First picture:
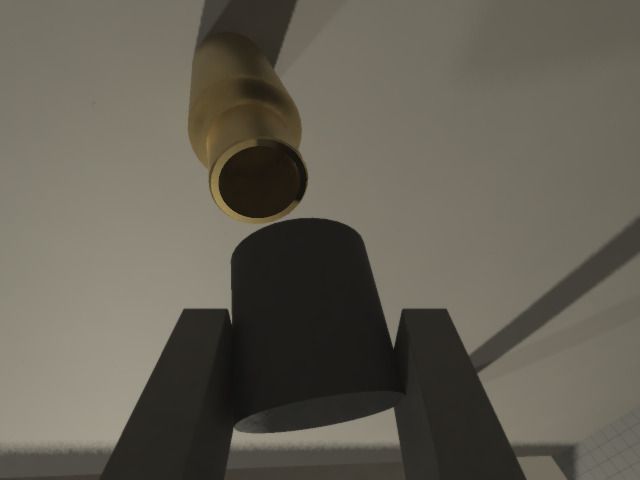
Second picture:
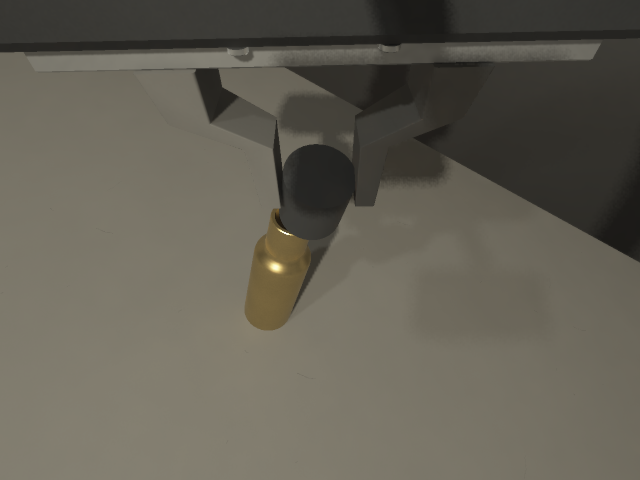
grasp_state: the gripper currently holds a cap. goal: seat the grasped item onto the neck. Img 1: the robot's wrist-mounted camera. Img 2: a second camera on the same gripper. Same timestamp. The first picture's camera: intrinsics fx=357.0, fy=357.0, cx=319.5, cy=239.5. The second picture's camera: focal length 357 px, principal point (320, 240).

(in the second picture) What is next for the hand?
Tilt the cap's tail end 17 degrees away from the viewer, pivoting on its leading end. Shift the cap 6.2 mm to the left and 7.6 mm away from the viewer. Then slide it straight on.
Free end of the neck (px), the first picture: (260, 184)
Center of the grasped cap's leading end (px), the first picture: (299, 258)
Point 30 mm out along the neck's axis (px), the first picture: (288, 290)
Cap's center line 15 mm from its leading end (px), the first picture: (310, 335)
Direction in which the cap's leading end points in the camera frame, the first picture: [-0.16, -0.81, 0.56]
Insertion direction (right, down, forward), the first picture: [-0.25, -0.61, 0.75]
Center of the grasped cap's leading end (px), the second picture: (310, 211)
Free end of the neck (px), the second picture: (293, 218)
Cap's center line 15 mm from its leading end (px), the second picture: (315, 193)
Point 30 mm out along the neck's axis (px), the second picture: (307, 166)
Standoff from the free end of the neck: 14.4 mm
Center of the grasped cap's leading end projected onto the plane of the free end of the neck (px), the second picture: (302, 234)
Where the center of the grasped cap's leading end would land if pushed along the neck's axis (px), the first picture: (285, 216)
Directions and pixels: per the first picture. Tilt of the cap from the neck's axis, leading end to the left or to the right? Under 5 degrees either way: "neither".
Right
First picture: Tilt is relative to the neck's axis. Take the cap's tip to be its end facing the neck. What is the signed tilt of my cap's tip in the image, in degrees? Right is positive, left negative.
8°
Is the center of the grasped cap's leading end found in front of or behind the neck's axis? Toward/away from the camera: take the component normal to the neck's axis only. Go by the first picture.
Behind
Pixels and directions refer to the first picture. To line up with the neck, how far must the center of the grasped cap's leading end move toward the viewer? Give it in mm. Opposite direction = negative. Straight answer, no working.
9.2
